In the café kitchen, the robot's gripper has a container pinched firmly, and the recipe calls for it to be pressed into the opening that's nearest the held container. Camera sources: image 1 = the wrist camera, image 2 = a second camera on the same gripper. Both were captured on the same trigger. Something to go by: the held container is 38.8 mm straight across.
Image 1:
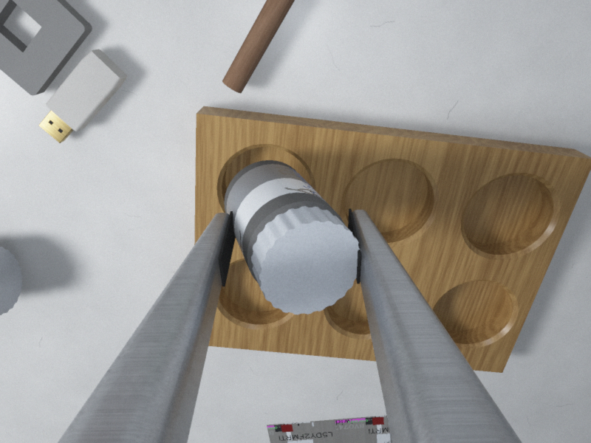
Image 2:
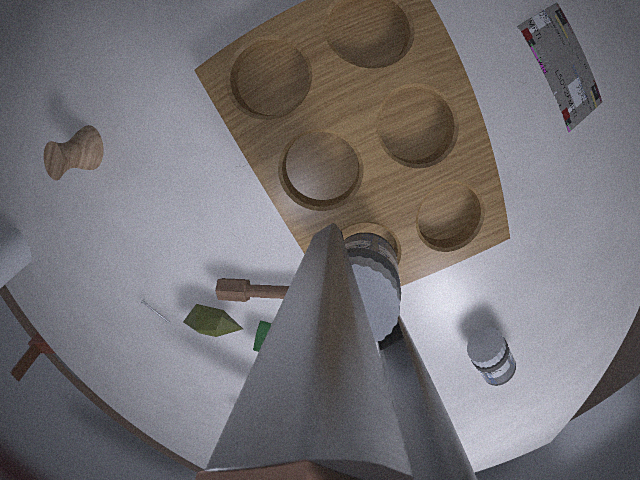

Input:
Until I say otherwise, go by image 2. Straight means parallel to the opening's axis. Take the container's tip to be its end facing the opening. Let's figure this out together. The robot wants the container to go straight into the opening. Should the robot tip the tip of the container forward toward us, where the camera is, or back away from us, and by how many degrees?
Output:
Forward toward us, 17 degrees.
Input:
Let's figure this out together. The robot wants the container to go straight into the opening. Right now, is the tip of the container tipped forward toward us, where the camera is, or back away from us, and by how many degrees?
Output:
Back away from us, 17 degrees.
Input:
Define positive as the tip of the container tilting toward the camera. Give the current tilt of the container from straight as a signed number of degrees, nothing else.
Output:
-17
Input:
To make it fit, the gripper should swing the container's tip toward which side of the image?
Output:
Left
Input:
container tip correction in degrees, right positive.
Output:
-6
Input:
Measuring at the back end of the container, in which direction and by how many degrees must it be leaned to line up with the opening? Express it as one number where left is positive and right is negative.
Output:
-6°
